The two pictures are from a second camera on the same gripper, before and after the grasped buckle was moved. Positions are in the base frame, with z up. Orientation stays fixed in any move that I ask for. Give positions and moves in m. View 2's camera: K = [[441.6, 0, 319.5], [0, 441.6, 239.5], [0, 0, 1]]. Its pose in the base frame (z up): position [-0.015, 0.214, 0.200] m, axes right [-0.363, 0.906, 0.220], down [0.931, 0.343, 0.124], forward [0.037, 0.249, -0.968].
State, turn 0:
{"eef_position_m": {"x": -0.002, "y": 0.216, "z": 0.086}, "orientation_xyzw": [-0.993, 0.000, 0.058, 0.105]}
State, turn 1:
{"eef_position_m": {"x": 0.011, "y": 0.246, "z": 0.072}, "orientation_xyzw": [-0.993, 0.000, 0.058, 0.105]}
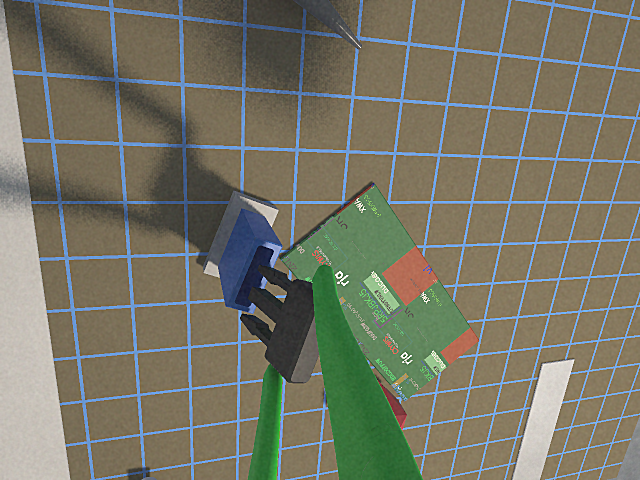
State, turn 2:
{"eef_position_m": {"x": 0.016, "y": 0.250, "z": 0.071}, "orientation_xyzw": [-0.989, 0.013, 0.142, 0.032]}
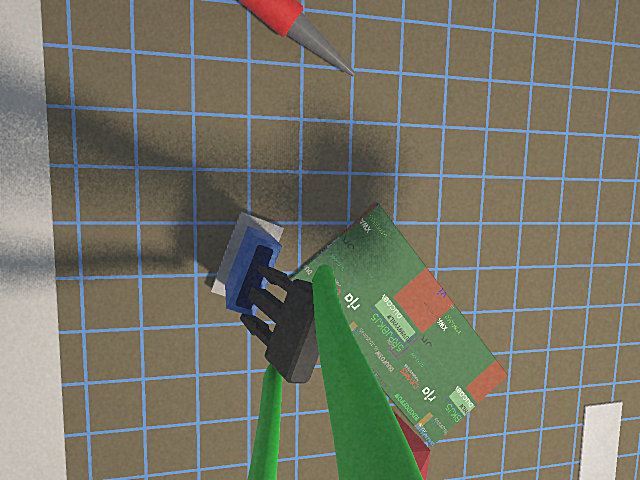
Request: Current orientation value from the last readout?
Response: [-0.989, 0.013, 0.142, 0.032]

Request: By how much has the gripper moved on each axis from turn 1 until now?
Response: {"x": 0.005, "y": 0.004, "z": -0.001}

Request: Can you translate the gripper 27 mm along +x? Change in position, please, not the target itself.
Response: {"x": 0.027, "y": 0.000, "z": 0.000}
